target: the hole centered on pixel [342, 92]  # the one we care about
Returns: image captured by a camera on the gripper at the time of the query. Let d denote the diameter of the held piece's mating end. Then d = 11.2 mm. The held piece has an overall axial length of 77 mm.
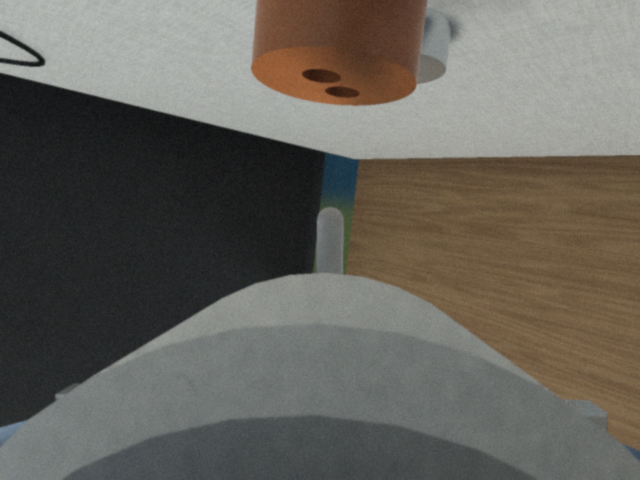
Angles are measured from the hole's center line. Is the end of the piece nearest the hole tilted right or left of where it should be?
left
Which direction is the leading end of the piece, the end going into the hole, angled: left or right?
left
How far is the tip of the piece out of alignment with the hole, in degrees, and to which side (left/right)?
5 degrees, left
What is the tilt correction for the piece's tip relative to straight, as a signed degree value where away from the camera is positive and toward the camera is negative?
-5°
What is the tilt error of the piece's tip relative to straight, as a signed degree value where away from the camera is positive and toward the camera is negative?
+5°
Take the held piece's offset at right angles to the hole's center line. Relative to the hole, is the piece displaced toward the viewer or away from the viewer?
Away from the viewer
